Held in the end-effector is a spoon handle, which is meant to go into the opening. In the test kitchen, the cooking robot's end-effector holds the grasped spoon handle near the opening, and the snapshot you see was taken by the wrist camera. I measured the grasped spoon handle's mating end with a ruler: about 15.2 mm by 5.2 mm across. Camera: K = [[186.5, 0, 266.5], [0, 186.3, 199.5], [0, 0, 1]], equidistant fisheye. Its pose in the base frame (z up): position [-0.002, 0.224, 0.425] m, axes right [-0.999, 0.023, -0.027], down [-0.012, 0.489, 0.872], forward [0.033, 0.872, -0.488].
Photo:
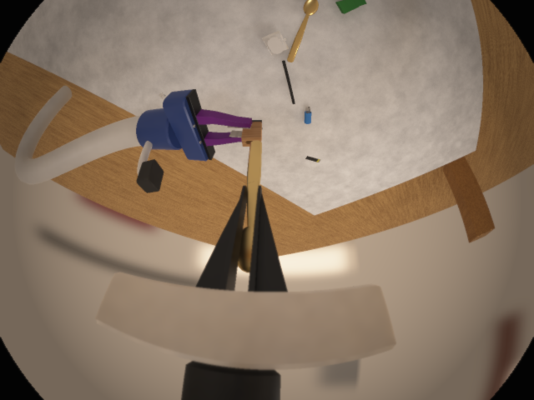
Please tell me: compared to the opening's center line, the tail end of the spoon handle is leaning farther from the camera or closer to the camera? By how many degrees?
closer, 5.4°
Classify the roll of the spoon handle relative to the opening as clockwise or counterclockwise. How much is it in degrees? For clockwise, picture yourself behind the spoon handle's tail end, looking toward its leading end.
Hard to tell from this view: probably between 11.0° clockwise and 19.0° counterclockwise. I'd look again from closer, or from another side.
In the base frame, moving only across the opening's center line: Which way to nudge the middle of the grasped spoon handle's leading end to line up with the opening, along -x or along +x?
+x
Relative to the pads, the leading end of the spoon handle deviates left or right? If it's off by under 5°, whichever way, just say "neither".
neither
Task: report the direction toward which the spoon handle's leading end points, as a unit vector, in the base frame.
[0.03, 0.09, -1.00]
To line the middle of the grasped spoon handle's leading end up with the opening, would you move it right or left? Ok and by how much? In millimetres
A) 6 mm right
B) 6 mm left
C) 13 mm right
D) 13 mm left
B
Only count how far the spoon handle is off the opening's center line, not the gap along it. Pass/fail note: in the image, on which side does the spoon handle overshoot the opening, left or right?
Right
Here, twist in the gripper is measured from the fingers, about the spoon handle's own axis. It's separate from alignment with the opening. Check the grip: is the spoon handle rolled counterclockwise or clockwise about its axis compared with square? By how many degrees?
Unclear from this view: probably between 15.0° clockwise and 15.0° counterclockwise. A closer look or another angle would help.
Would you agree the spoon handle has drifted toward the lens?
Yes
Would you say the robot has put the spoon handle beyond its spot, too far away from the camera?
No
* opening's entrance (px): (251, 142)
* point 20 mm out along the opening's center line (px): (250, 152)
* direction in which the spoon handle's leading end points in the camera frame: [0.00, -0.82, 0.57]
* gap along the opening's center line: 11 mm
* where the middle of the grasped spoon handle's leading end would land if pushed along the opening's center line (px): (256, 135)
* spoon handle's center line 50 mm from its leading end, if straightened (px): (254, 172)
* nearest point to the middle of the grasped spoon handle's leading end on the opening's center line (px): (251, 147)
